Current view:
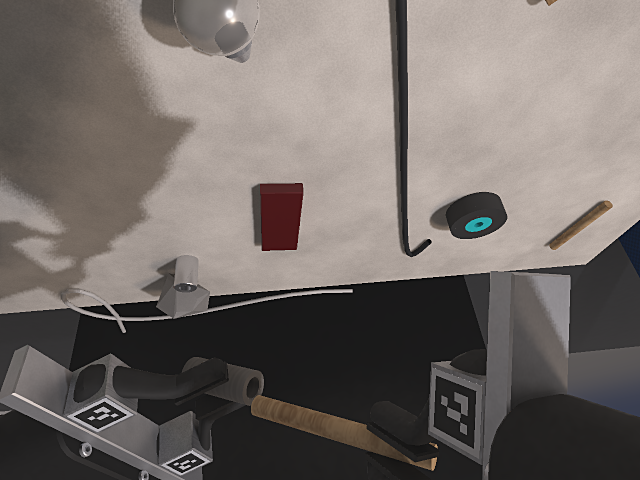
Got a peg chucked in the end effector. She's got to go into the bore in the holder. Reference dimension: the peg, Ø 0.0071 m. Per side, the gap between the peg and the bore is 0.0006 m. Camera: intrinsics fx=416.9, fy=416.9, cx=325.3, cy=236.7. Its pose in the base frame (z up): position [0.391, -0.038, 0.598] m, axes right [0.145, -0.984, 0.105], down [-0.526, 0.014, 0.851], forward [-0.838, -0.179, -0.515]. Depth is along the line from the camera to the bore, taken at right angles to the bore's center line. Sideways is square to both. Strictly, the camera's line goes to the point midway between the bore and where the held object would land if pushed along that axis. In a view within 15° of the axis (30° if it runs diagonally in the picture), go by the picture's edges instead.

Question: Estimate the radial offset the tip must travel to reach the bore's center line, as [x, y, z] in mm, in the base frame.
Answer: [-5.8, -6.3, -5.1]
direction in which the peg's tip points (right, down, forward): [-0.88, -0.04, 0.48]
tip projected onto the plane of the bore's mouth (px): [237, 399]
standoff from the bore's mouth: 9 mm
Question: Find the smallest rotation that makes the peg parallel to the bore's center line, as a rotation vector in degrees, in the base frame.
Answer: [0, 0, 0]
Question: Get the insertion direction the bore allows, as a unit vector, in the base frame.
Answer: [-0.52, 0.78, -0.36]
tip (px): [256, 405]
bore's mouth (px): [253, 387]
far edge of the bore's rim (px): [259, 389]
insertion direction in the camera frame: [-0.88, -0.03, 0.48]
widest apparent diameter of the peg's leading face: 21 px
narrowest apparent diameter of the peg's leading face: 11 px
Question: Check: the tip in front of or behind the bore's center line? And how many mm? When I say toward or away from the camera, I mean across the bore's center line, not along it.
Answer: 8 mm in front
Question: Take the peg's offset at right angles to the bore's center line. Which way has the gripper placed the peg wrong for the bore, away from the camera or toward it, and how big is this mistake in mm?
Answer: Toward the camera, 8 mm.
